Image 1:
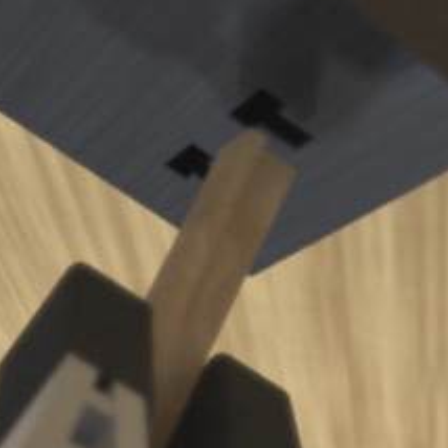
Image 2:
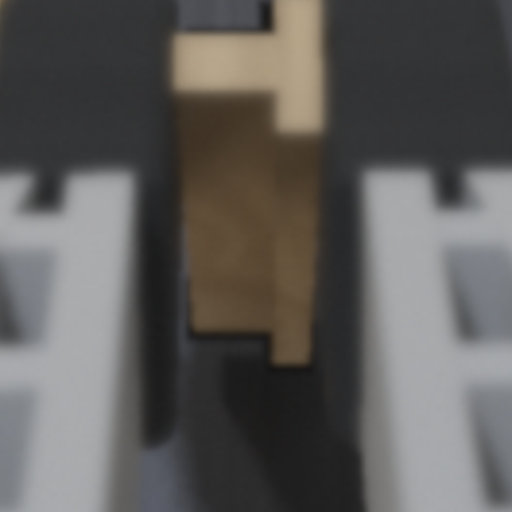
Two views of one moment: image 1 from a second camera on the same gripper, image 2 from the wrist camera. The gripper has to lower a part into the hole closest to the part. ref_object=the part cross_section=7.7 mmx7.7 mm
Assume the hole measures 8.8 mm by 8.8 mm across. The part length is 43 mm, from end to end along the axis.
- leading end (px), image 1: (262, 157)
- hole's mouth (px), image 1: (274, 124)
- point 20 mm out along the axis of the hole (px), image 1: (206, 262)
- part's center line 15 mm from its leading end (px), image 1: (210, 263)
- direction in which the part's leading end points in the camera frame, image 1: [0.42, -0.81, 0.41]
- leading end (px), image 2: (250, 307)
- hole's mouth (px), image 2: (250, 307)
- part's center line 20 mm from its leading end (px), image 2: (249, 209)
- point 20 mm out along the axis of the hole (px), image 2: (249, 213)
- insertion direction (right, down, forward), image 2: [0.02, 0.44, 0.90]
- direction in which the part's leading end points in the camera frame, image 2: [0.02, 0.44, 0.90]
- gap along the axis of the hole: 5.7 mm
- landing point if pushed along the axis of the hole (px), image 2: (250, 331)
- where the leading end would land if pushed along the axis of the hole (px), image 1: (281, 119)

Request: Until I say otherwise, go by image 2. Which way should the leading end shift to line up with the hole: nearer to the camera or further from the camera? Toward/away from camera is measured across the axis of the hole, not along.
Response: further

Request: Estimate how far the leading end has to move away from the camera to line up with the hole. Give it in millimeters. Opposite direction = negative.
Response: +1.7

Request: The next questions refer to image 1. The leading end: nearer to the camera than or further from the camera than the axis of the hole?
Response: nearer

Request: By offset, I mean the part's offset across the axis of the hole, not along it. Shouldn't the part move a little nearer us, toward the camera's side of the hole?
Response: No
